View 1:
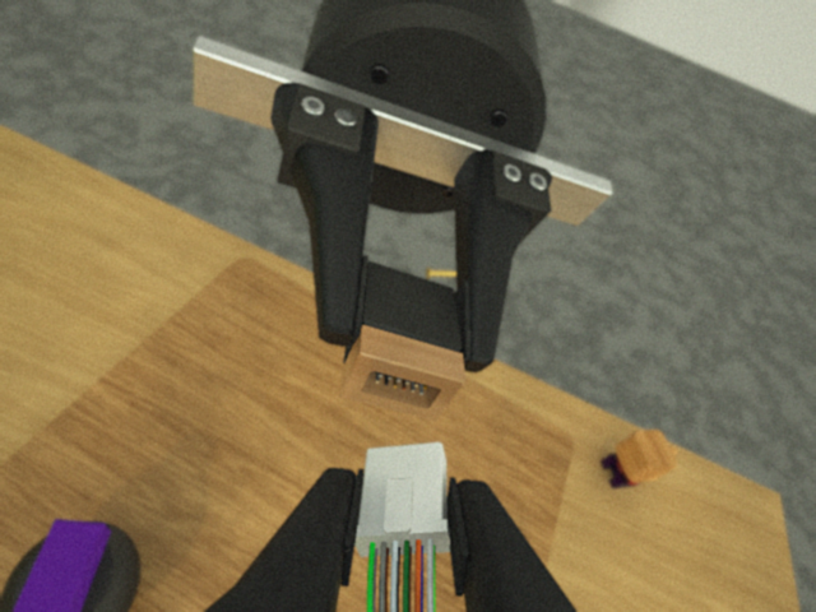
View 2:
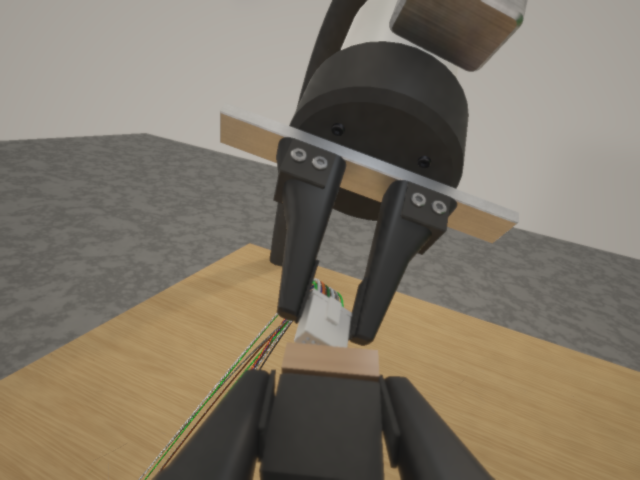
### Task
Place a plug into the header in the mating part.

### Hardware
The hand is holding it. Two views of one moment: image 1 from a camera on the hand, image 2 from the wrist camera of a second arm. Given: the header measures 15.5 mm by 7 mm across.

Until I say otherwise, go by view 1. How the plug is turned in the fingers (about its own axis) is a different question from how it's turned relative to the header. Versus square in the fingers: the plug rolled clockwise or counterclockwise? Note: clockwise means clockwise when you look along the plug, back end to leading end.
counterclockwise
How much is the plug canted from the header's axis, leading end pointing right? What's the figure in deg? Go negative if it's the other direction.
3
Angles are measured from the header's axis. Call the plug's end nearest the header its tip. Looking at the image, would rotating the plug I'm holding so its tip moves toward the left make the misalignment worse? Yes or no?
No
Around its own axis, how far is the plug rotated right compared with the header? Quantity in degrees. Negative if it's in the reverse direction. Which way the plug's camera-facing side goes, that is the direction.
-33
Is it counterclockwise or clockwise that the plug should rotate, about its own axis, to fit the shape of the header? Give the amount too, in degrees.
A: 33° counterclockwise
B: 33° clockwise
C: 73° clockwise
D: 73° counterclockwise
B
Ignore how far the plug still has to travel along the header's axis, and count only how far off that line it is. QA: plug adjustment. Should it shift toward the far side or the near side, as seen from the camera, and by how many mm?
Near side, 7.0 mm
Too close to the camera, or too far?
Too far.
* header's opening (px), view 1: [401, 390]
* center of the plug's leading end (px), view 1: [407, 454]
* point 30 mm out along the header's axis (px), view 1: [400, 534]
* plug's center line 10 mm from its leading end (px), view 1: [404, 500]
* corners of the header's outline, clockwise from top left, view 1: [371, 370], [442, 389], [428, 409], [360, 391]
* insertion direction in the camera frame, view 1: [-0.01, -0.64, 0.77]
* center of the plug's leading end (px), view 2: [319, 349]
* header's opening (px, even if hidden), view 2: [330, 364]
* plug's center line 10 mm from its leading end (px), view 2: [324, 324]
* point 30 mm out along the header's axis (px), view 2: [336, 291]
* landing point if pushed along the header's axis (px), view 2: [316, 378]
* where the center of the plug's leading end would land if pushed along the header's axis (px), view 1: [406, 412]
